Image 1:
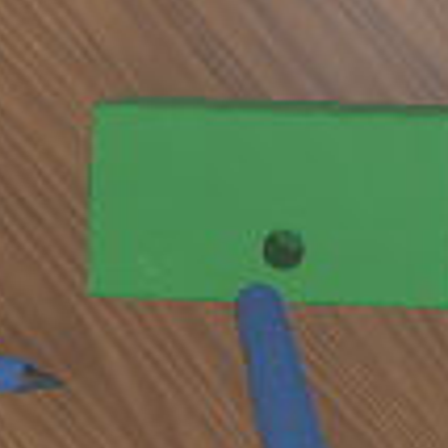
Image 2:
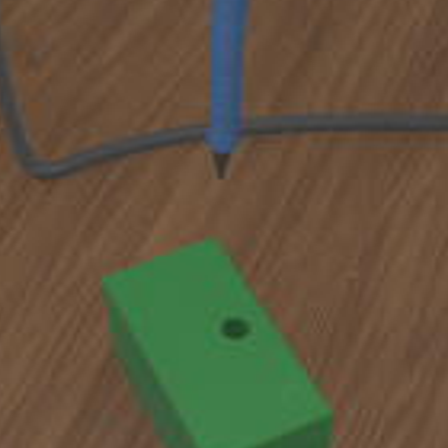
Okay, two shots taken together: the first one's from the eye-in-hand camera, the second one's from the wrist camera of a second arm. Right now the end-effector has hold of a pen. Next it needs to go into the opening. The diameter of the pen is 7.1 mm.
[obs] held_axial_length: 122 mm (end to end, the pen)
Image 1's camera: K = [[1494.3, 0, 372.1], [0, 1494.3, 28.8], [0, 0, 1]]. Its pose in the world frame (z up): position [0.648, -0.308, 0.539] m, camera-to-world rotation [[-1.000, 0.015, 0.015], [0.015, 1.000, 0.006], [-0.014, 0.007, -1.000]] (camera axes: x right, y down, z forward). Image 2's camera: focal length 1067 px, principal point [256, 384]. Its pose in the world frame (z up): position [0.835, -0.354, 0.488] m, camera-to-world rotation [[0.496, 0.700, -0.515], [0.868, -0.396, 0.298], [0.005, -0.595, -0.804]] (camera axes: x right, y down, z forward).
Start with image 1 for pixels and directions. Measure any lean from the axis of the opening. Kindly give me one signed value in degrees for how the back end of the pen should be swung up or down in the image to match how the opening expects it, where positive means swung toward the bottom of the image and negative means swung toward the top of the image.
-10°

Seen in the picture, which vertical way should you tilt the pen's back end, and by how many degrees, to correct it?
Up, 10°

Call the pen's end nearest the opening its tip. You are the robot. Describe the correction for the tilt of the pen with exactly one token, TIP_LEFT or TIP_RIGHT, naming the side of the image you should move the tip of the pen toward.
TIP_RIGHT

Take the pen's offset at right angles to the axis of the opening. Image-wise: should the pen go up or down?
Down

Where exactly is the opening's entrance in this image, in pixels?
[283, 250]

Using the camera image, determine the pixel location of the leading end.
[253, 285]

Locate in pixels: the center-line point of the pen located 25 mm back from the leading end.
[268, 349]

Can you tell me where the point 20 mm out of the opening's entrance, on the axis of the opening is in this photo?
[274, 268]

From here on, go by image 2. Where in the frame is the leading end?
[220, 180]

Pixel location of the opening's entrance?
[235, 327]

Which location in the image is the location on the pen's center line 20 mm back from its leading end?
[224, 100]

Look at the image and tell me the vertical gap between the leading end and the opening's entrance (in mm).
56

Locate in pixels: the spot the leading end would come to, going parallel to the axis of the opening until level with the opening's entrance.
[224, 333]

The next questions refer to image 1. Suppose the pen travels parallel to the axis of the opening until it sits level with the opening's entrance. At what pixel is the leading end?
[281, 231]
